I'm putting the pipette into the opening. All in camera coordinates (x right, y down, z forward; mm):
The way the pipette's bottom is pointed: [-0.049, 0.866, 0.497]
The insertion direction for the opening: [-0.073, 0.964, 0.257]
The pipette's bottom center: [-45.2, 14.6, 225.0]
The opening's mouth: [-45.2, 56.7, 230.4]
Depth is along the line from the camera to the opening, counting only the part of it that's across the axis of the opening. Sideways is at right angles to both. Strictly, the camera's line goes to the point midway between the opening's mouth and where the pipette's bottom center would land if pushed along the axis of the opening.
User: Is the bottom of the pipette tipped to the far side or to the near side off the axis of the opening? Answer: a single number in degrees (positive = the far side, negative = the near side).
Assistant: 14
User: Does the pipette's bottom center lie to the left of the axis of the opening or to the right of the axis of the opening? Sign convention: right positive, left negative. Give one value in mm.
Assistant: -2
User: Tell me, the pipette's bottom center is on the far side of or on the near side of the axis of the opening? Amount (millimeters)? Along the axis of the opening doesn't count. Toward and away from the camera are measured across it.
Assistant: Far side, 6 mm
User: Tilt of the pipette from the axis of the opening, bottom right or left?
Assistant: Right
